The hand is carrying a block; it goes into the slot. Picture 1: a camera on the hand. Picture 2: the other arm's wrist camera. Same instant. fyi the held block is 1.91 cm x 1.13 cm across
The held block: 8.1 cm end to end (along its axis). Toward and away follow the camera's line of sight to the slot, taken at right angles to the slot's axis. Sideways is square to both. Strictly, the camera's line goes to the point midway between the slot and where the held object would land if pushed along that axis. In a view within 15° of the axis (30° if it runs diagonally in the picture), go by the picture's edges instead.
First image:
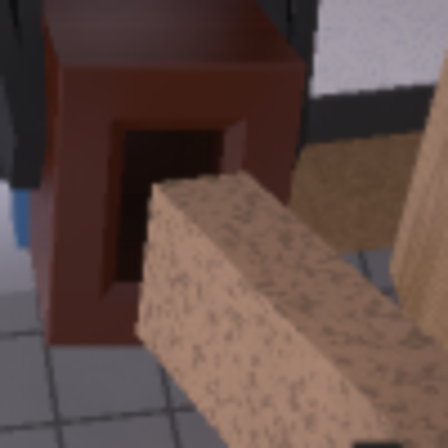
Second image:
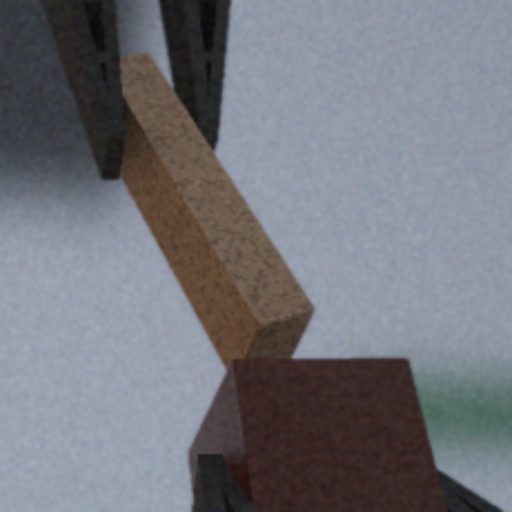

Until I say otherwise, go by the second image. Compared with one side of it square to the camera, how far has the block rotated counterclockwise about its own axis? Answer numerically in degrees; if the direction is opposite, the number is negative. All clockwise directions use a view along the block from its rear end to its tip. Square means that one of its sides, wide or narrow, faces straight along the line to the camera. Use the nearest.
30.9

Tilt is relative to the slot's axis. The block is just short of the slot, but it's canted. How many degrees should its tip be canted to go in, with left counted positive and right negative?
+17.5°

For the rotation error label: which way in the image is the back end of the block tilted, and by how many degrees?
Left, 17.5°
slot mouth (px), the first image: (171, 213)
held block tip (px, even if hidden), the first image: (188, 253)
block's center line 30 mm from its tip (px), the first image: (319, 390)
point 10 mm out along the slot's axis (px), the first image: (184, 244)
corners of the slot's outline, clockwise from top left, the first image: (126, 134), (228, 134), (213, 288), (116, 288)
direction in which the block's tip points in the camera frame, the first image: [-0.29, -0.53, 0.80]
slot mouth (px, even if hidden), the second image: (284, 408)
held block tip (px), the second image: (274, 350)
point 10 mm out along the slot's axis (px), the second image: (276, 361)
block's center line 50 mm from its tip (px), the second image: (171, 177)
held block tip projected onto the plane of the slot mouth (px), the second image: (284, 408)
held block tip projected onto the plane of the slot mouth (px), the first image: (172, 213)
